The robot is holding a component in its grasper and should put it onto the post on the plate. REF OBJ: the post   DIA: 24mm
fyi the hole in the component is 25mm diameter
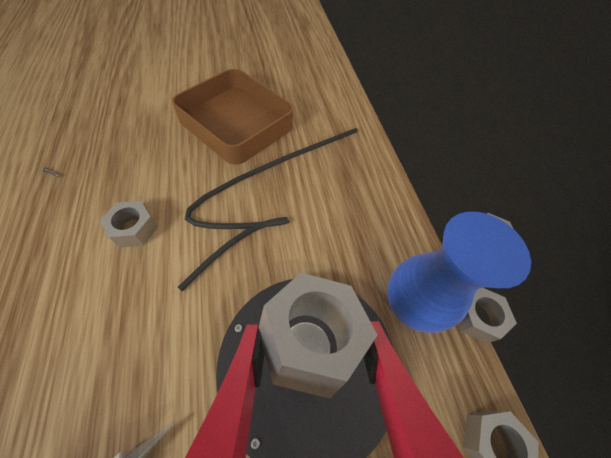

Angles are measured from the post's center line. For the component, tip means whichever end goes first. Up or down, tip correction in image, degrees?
Up 14°
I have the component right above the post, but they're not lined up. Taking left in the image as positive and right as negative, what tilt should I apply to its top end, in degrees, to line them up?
9°
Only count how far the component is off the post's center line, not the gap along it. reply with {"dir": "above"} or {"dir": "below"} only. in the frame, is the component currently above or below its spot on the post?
{"dir": "below"}
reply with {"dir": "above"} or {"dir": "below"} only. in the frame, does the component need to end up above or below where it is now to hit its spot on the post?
{"dir": "above"}
